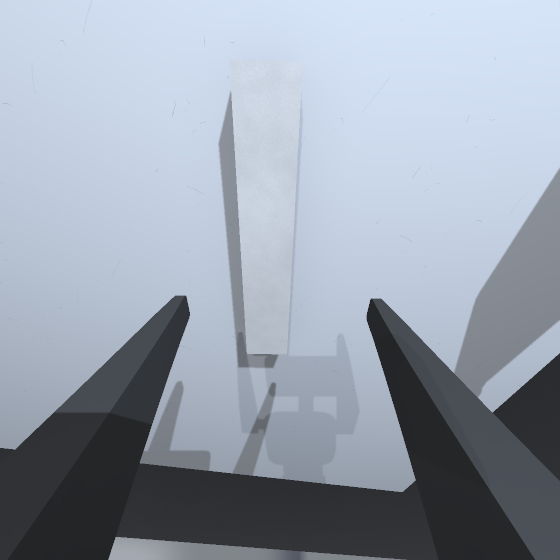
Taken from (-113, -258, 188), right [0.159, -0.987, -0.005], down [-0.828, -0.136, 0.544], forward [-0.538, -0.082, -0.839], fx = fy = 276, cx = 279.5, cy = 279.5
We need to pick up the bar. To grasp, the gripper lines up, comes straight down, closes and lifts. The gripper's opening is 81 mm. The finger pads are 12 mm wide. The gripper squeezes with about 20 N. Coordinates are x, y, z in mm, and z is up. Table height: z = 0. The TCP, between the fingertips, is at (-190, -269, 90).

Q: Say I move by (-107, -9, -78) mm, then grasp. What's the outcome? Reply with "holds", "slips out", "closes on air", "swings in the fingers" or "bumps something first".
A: holds

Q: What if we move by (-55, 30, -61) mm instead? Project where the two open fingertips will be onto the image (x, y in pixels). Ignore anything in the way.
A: (171, 306) and (282, 307)

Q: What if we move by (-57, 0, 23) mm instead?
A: (177, 425) and (342, 427)

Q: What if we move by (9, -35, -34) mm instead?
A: (270, 260) and (418, 263)

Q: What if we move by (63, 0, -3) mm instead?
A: (186, 152) and (428, 157)
